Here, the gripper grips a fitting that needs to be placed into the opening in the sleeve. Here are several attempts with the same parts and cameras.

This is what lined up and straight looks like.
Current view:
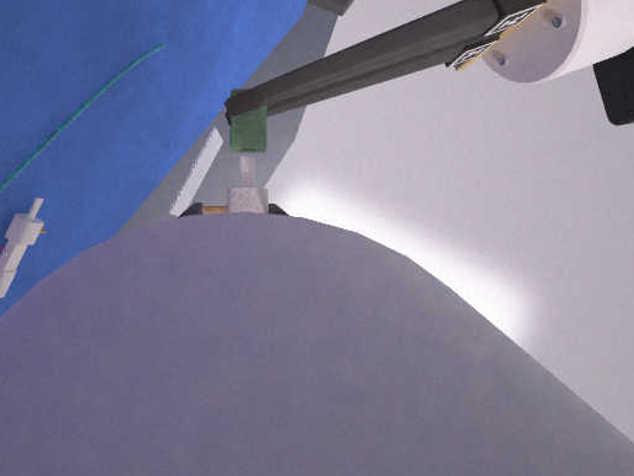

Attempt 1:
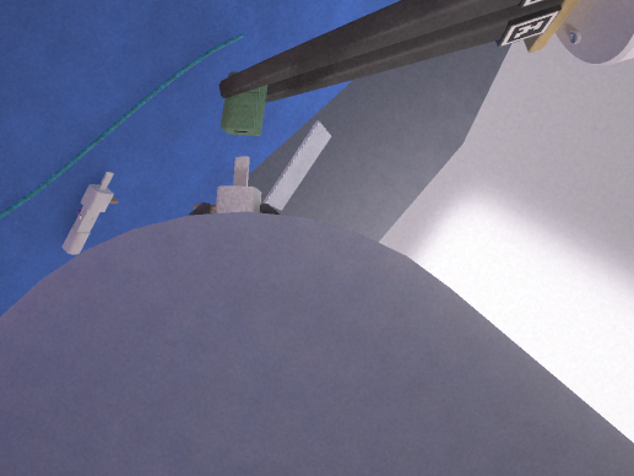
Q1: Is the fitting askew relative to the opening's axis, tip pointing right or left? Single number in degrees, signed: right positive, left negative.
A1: -3

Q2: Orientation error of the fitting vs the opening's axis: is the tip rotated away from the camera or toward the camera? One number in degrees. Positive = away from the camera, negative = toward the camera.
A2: +6
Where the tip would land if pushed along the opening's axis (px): (246, 132)
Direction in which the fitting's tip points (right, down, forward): [0.09, -0.98, 0.20]

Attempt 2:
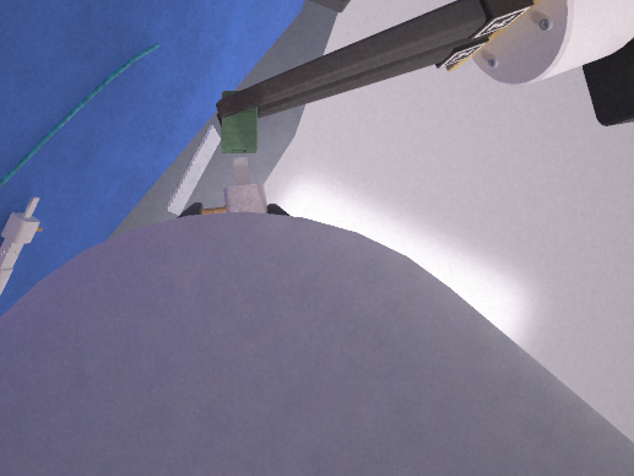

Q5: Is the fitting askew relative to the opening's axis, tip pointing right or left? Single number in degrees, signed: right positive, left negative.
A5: -7

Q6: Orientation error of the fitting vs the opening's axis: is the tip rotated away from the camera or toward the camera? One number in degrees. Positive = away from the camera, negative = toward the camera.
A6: +9
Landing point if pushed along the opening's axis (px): (240, 151)
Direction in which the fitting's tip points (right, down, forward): [-0.11, -0.95, 0.28]

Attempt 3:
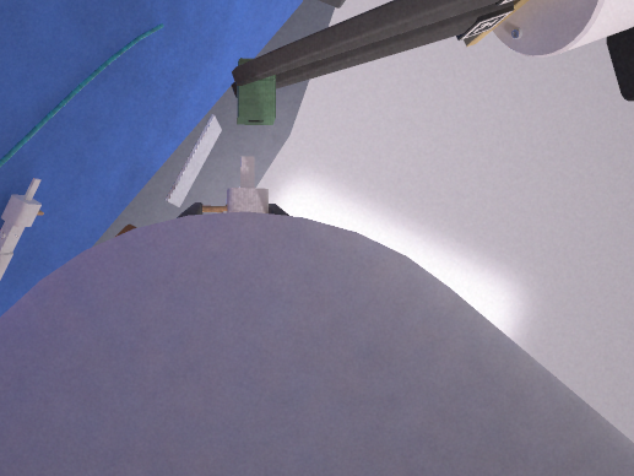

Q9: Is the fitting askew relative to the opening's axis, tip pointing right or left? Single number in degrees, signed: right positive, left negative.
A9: 0

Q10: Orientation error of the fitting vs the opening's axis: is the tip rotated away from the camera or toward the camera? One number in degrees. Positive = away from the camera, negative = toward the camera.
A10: 0
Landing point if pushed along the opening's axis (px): (247, 126)
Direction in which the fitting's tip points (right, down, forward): [0.02, -0.99, 0.13]

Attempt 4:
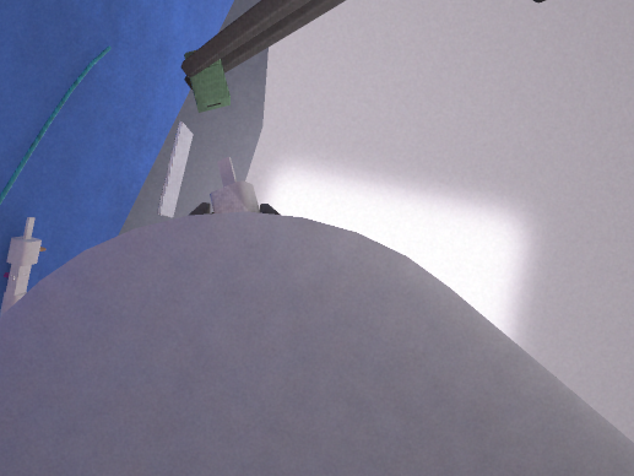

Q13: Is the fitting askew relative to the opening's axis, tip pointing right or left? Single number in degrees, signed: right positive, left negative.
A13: 0

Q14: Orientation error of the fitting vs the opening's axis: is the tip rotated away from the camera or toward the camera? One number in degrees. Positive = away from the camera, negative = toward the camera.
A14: +10
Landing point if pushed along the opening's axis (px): (209, 104)
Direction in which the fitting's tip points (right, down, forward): [-0.23, -0.92, 0.31]

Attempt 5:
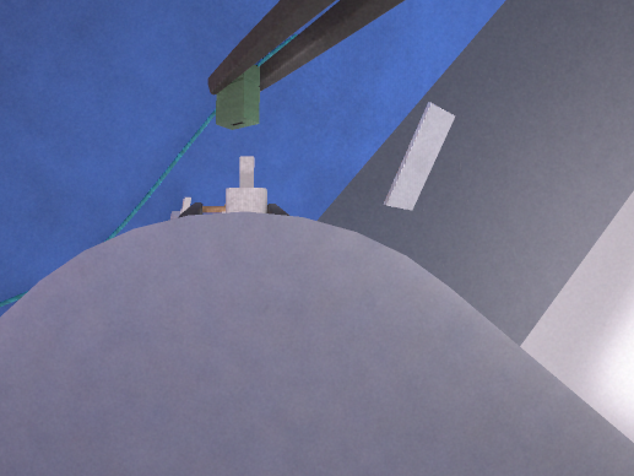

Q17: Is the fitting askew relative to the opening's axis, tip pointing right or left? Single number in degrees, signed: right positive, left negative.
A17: 0

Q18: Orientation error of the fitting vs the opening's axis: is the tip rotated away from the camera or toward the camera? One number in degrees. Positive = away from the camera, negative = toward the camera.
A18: 0
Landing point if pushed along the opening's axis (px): (247, 128)
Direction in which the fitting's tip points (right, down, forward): [0.02, -0.99, 0.14]

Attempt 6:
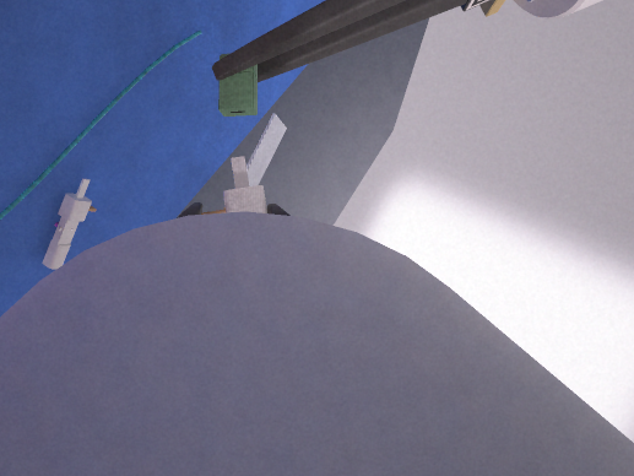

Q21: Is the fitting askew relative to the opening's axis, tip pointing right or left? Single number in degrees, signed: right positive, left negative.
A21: -10

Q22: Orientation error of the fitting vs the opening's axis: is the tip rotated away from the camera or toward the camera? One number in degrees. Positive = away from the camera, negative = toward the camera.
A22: +2
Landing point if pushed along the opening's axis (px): (238, 111)
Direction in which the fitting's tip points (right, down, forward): [-0.15, -0.98, 0.16]

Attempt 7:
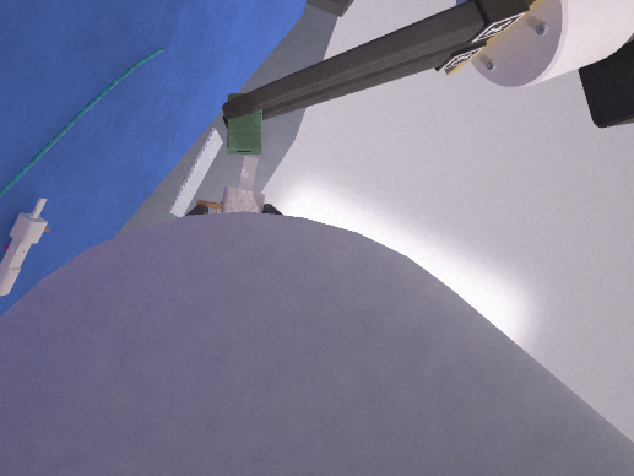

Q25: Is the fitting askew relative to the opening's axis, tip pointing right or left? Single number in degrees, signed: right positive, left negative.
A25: +10

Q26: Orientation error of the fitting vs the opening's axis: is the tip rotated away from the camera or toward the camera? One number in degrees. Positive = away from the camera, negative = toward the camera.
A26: -5
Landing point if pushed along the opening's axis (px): (251, 146)
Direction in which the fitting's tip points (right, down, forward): [0.19, -0.98, 0.04]
